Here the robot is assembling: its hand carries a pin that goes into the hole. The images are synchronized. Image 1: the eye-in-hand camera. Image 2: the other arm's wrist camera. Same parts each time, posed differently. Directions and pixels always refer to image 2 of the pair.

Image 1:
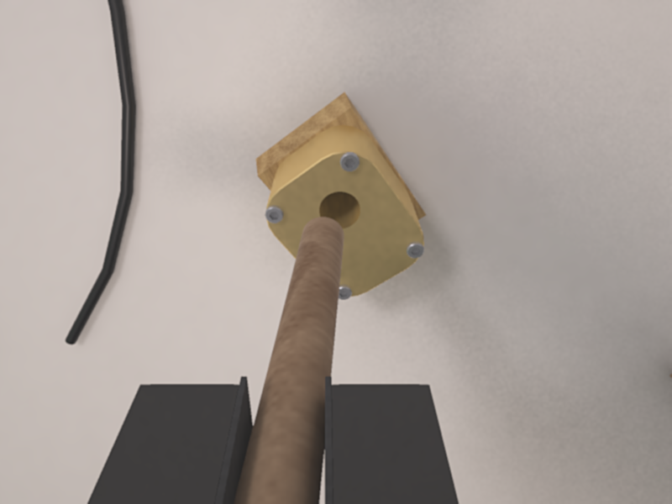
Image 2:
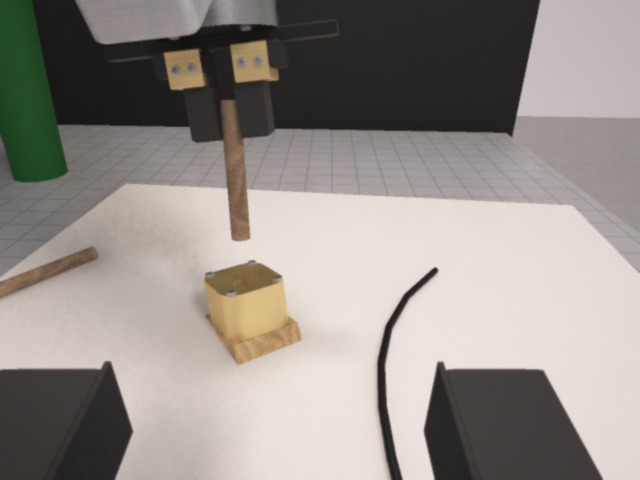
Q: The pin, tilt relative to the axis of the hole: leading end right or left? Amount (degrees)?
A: Left, 3.9°
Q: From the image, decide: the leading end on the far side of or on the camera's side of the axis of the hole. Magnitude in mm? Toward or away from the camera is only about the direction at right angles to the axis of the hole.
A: Camera's side, 8 mm
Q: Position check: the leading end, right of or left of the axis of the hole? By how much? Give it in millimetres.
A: Right, 2 mm
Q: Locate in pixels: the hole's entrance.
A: (243,282)
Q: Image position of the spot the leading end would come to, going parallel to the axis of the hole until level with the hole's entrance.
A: (248,286)

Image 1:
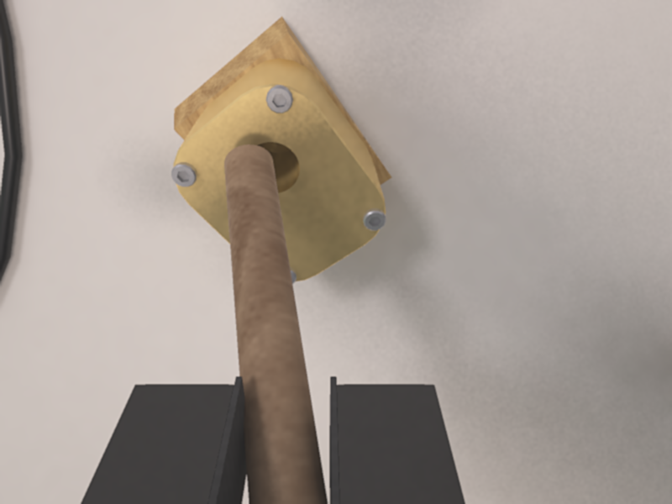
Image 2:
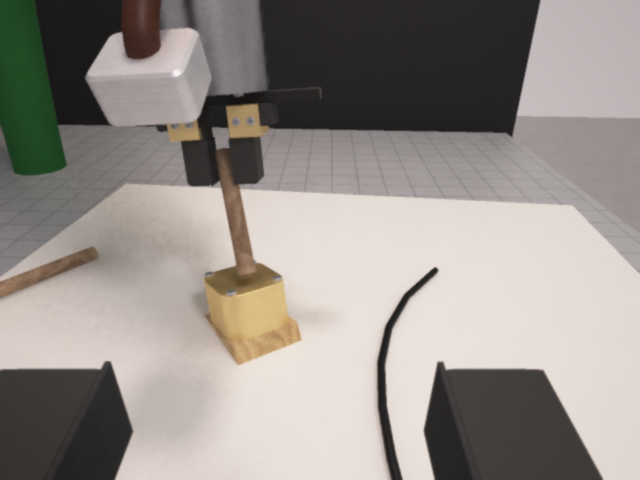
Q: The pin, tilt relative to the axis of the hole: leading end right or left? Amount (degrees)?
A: Right, 2.3°
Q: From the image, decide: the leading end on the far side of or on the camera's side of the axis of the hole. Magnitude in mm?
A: Camera's side, 5 mm
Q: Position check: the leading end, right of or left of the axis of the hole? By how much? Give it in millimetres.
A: Right, 3 mm
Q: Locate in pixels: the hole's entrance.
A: (243,282)
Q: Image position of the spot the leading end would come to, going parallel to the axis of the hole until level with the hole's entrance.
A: (249,284)

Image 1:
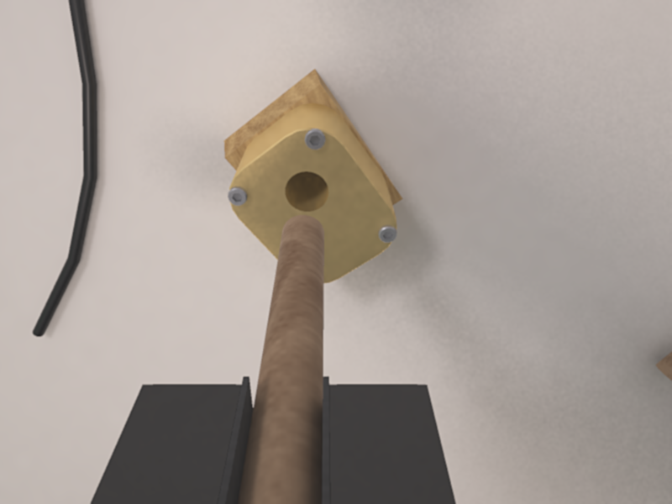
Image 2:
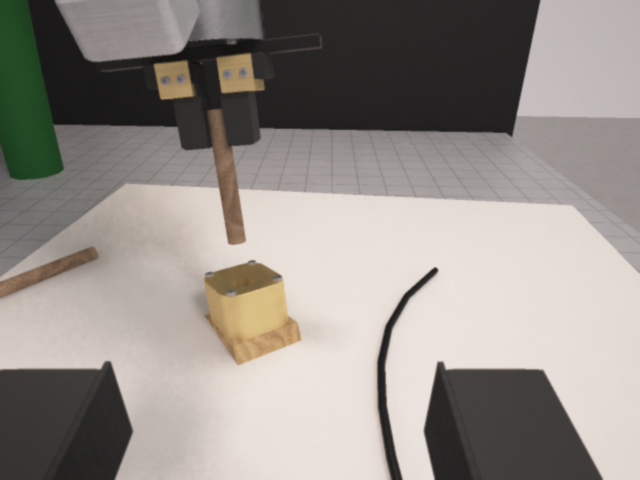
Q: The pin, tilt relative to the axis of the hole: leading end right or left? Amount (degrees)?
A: 0.0°
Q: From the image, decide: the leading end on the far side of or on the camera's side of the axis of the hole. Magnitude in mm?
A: 0 mm
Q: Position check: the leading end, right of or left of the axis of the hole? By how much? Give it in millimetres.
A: 0 mm
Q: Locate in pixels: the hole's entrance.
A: (243,282)
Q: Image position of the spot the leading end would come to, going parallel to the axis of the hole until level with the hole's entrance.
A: (243,282)
